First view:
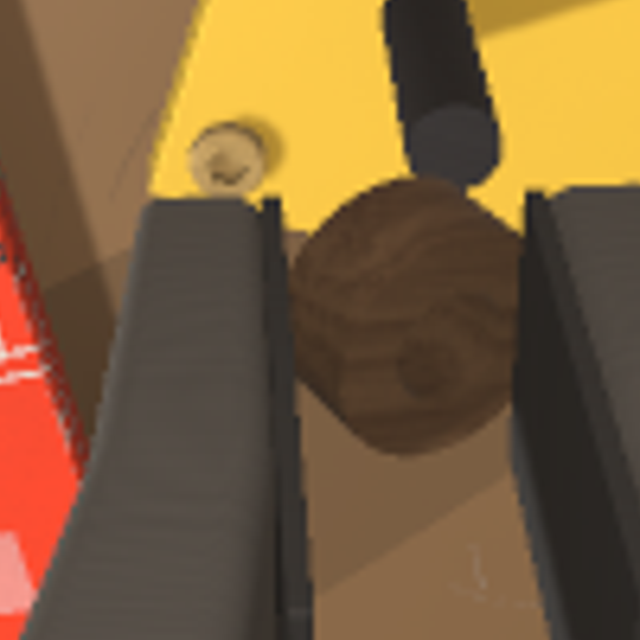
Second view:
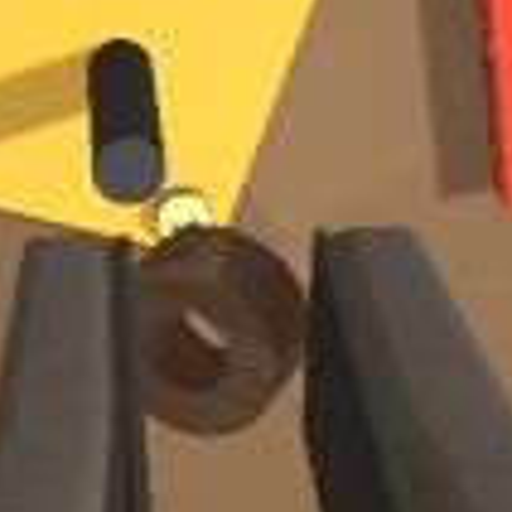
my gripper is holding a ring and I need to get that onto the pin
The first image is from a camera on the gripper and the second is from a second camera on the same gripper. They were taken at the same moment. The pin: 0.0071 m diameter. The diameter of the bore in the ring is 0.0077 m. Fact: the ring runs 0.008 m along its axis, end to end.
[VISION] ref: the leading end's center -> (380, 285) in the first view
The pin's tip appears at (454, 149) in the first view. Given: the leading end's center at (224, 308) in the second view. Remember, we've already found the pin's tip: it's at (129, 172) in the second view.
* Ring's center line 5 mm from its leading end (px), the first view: (425, 324)
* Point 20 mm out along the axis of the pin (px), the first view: (486, 296)
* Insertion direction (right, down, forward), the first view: [0.01, -0.52, 0.86]
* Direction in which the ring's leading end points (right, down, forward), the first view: [-0.49, -0.47, 0.74]
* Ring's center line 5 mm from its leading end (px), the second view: (199, 336)
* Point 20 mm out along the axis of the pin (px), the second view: (140, 284)
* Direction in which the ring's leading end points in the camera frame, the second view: [0.49, -0.45, 0.75]
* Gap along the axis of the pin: 21.3 mm
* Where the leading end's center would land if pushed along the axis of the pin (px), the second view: (202, 186)
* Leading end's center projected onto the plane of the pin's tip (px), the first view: (358, 130)

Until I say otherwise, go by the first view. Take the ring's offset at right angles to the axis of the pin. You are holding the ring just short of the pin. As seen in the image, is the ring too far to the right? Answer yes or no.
No

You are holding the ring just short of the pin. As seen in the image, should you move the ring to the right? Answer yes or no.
Yes

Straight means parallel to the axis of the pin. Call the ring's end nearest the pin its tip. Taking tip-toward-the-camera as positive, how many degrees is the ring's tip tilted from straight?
8 degrees

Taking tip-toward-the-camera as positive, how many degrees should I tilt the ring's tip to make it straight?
-8 degrees

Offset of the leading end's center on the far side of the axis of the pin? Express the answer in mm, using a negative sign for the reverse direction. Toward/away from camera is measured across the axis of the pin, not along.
-3.0

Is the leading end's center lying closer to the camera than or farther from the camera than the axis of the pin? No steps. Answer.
Closer

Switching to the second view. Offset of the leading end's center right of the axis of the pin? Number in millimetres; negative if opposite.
6.6
